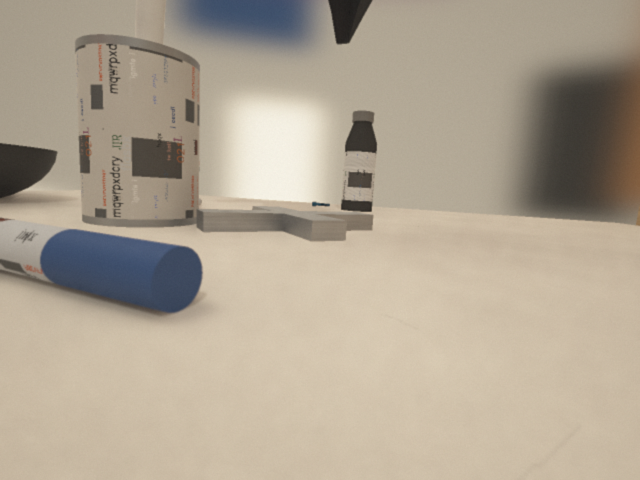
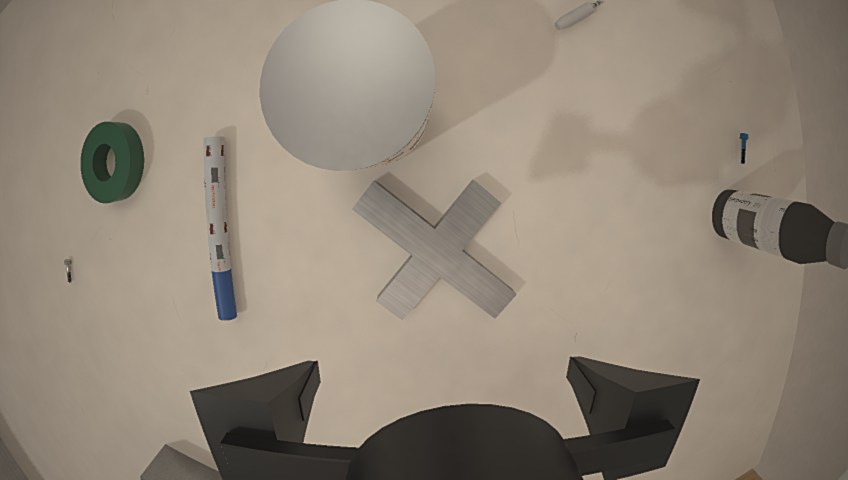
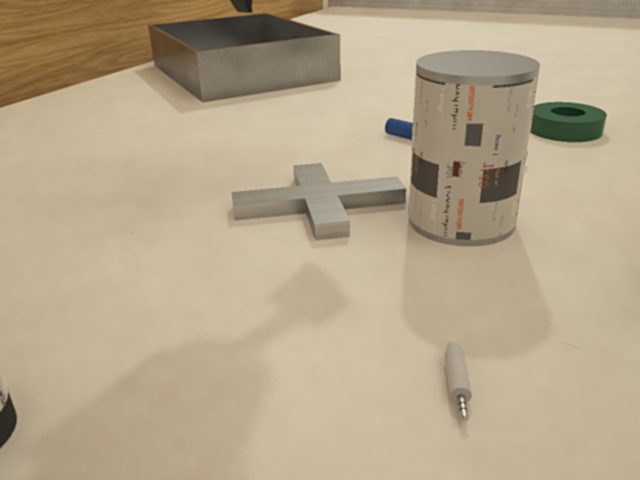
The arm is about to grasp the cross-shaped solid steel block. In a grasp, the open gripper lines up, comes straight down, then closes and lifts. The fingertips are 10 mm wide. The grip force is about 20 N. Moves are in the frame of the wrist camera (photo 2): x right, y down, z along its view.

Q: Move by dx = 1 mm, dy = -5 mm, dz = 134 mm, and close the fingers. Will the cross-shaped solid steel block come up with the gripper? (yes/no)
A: no

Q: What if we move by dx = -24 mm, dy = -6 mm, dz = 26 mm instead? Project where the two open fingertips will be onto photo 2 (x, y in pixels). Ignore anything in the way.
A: (283, 336) and (495, 339)

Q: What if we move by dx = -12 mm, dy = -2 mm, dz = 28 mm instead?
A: (310, 345) and (521, 345)

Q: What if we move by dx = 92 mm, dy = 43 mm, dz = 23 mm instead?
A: (535, 437) and (692, 408)

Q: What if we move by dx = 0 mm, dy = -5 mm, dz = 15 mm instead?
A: (328, 348) and (556, 345)
